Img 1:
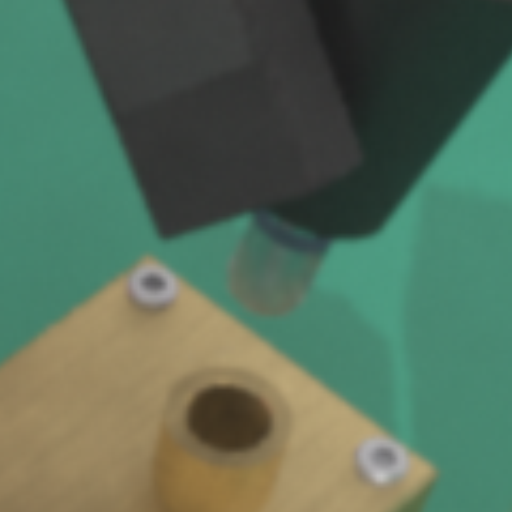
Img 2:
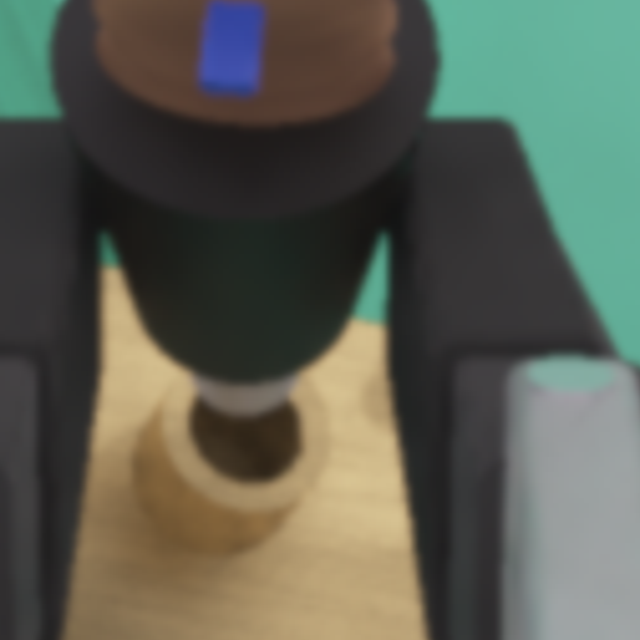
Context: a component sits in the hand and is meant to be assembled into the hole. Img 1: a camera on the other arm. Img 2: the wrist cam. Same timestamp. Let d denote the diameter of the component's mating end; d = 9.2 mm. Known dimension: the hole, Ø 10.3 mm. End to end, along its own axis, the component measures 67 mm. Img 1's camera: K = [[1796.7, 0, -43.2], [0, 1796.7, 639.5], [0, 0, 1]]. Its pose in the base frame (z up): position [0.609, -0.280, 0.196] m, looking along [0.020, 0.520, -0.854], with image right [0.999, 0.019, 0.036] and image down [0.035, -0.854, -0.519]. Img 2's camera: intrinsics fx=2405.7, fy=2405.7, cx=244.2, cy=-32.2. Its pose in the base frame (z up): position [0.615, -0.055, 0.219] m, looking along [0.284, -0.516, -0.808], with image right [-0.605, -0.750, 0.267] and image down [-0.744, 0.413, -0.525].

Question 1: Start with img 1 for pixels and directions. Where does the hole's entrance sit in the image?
[228, 416]

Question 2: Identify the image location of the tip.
[260, 294]

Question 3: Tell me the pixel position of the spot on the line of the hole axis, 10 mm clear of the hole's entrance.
[242, 360]

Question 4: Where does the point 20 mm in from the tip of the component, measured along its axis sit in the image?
[333, 145]

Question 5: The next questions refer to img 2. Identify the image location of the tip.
[244, 372]

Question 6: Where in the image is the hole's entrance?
[247, 426]

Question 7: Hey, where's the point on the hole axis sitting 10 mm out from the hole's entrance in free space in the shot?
[279, 381]

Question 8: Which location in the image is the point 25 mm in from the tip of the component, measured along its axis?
[244, 211]

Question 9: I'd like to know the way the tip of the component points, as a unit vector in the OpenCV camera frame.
[0.00, 0.60, 0.80]

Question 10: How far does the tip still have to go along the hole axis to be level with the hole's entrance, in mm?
16 mm

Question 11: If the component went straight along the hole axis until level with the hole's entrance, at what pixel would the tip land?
[195, 443]

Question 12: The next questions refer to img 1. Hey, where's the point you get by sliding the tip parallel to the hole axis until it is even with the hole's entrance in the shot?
[236, 384]

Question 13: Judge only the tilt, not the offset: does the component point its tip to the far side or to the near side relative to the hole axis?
near side

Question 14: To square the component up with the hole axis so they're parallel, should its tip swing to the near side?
no

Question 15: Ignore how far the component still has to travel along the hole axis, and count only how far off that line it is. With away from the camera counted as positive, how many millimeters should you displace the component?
-5 mm

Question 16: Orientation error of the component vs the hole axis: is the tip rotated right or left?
left

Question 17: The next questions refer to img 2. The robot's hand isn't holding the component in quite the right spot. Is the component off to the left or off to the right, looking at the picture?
It's off to the left.
